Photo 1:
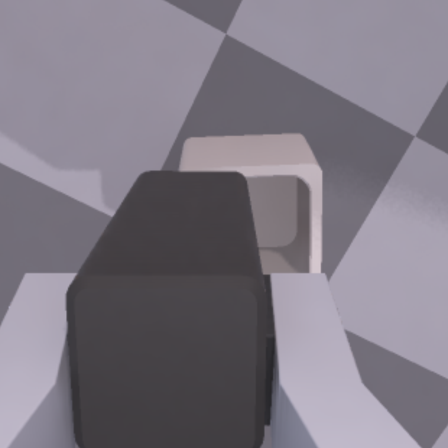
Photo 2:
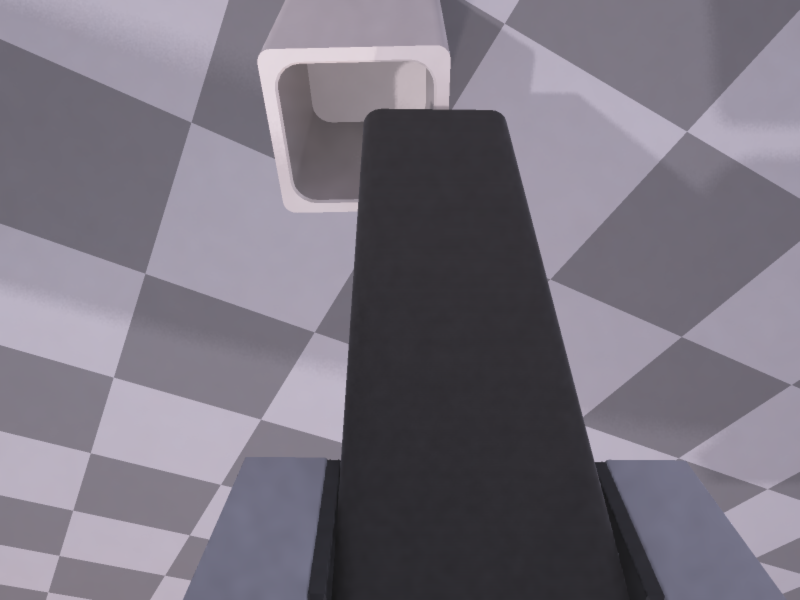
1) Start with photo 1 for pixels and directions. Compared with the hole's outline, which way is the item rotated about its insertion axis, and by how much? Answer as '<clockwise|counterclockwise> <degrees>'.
clockwise 2
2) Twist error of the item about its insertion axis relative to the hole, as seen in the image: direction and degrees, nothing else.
clockwise 2°
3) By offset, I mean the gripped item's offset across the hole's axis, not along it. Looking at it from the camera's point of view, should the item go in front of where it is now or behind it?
behind
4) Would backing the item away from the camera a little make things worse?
No
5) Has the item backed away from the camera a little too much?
No
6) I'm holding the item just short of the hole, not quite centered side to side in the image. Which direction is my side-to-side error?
Leftward.
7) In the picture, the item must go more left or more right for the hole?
More right
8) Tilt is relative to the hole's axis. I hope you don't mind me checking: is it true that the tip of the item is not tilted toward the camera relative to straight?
Yes
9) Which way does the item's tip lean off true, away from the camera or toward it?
Away
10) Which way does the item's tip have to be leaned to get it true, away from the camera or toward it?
Toward
